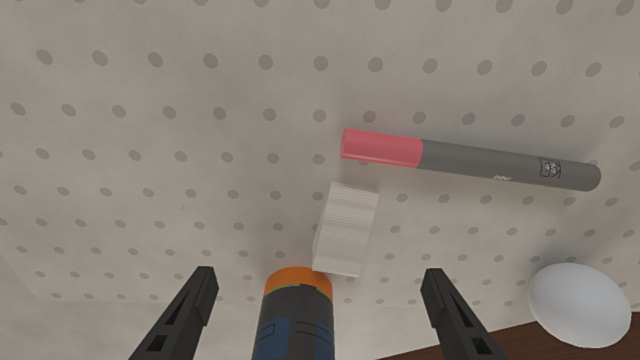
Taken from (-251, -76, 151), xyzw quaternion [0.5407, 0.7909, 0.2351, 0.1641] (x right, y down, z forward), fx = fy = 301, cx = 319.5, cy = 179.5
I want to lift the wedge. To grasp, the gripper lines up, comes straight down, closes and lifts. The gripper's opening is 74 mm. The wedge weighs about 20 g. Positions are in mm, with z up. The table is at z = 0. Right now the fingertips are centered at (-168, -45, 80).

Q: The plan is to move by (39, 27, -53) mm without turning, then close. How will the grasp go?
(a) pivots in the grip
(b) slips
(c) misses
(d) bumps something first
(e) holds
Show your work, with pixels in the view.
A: Open fingertips: (276, 254) and (401, 255)
Their height above the table: 27 mm
Way in: clear.
Between the pads: nothing. They close 7 mm short of it.
Answer: c

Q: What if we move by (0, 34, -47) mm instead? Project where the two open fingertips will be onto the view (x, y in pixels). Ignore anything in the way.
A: (309, 217) and (454, 218)

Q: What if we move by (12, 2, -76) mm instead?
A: (254, 185) and (379, 186)

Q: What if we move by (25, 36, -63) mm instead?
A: (299, 230) and (422, 231)
